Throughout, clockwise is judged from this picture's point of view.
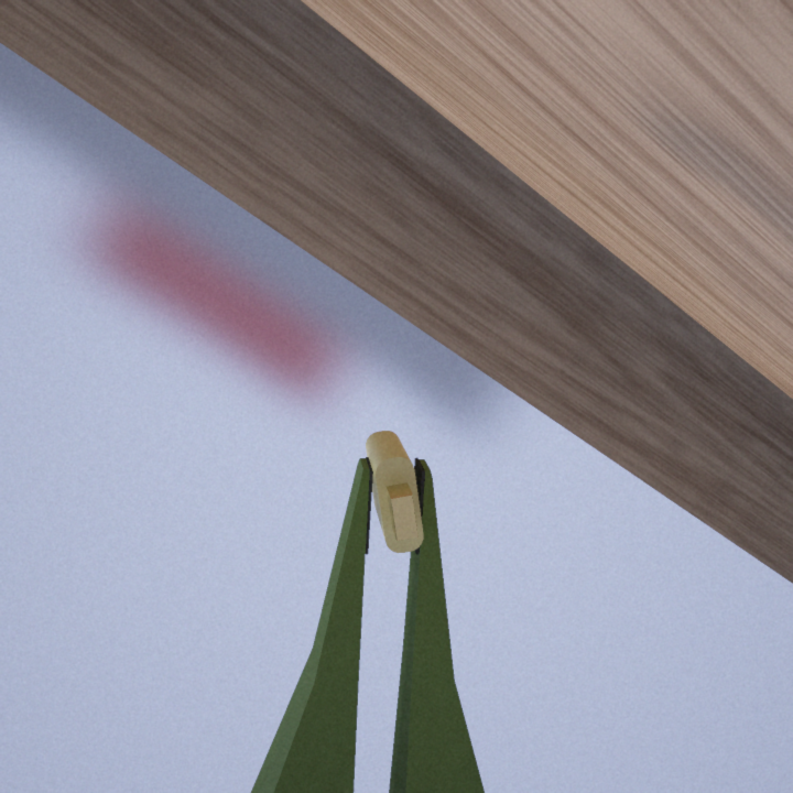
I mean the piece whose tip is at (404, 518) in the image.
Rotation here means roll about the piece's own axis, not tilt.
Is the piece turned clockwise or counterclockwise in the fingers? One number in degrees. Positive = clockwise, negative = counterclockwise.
-11
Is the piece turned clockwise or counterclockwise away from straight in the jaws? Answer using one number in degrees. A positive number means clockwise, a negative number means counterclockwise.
-11
